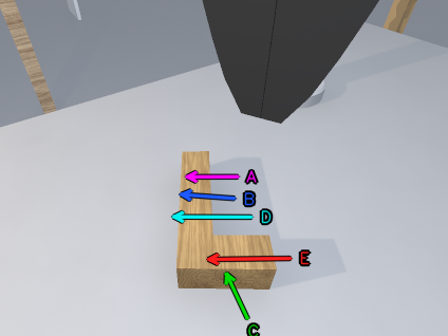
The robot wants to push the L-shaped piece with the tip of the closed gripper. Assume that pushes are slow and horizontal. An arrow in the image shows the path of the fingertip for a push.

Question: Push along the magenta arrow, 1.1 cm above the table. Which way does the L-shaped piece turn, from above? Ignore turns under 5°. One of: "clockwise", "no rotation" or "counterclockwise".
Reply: counterclockwise
